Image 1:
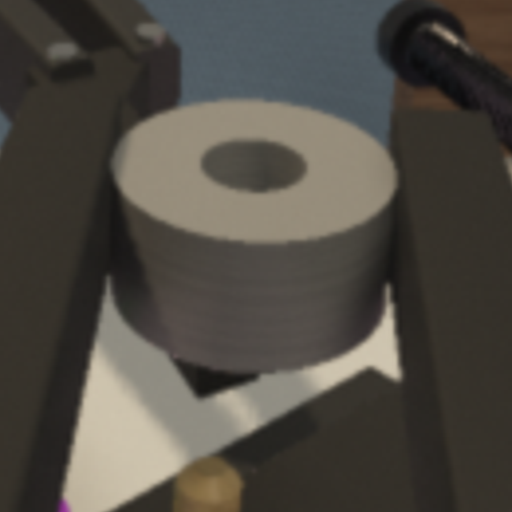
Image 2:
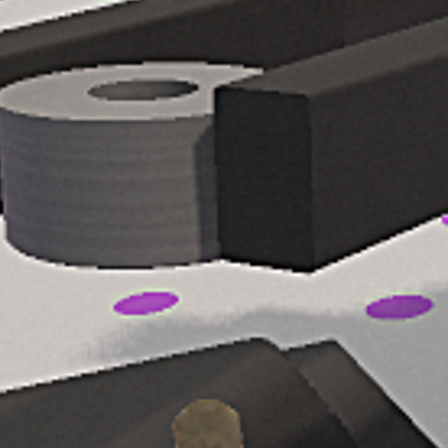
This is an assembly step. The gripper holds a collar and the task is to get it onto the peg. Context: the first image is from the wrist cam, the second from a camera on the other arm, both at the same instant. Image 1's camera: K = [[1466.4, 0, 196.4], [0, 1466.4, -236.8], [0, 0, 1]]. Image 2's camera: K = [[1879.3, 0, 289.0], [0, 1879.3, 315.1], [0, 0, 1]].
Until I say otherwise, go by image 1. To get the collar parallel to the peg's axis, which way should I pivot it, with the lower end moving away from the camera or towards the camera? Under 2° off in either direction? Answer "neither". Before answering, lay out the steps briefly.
If it were straight, the collar would be seen about 62° from end-on
It's seen about 57° from end-on
Its upper end leans 62 - 57 = 5° towards the camera, so its lower end points away from the camera
=> Towards
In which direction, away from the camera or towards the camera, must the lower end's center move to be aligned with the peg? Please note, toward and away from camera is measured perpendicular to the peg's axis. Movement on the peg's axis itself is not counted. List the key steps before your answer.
Image 1: lower end at (248, 288), peg at (210, 466)
Image 2: lower end at (150, 229), peg at (203, 405)
Let g be the gap along the axis, d the offset away from image 1's camera, and s the offset to the right in image 1
s ≈ 1.9 mm
In image 1 it looks 15.0 mm out along the axis: 0.83 g + 0.56 d = 15.0
In image 2 it looks 15.9 mm out along the axis: 0.92 g - 0.3 d + 0.25 s = 15.9
Solving: g = 17.2 mm, d = 1.3 mm
=> Towards
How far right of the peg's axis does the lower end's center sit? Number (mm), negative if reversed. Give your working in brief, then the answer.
Lower end at (248, 288), peg at (210, 466)
Gap along the axis ≈ 17.2 mm
Pushed straight on, it lands at (231, 460)
Its miss has a component of 20.7 px right
Scale that way ≈ 10.82 px/mm
Offset = 20.7 / 10.82 = 1.9 mm
=> 1.9
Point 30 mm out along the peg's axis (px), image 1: (239, 158)
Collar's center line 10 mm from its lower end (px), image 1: (252, 188)
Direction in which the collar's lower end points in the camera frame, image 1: [-0.03, 0.97, 0.23]
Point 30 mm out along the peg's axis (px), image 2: (156, 83)
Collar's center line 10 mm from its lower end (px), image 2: (144, 117)
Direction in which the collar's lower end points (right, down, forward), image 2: [0.03, 0.95, 0.30]
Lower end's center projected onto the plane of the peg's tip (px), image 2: (177, 408)
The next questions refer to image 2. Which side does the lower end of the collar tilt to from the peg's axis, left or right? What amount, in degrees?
5° left
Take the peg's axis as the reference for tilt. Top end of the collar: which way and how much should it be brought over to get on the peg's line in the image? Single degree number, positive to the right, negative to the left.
-5°
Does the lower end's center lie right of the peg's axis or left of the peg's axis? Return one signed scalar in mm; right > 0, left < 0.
-2.3
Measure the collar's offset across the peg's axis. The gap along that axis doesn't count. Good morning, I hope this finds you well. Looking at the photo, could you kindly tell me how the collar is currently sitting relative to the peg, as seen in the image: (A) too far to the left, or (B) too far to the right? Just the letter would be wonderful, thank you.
A
